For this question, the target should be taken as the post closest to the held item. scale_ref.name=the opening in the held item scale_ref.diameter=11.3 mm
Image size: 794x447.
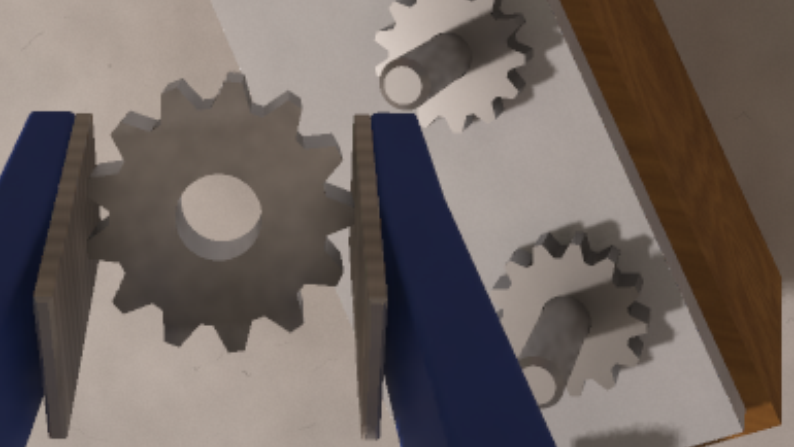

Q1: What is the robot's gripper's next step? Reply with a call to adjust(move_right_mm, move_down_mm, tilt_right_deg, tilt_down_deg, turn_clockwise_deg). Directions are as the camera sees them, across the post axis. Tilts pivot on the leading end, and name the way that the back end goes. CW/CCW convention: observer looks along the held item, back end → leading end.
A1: adjust(-0.1, 0.1, -20, 3, 0)
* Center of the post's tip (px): (402, 85)
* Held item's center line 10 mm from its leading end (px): (218, 216)
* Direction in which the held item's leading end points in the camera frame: [0.00, -0.02, 1.00]
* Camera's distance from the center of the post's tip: 27.4 cm
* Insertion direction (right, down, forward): [0.35, -0.07, 0.93]
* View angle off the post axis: 18 degrees
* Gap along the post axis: 93.4 mm
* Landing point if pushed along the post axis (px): (403, 85)
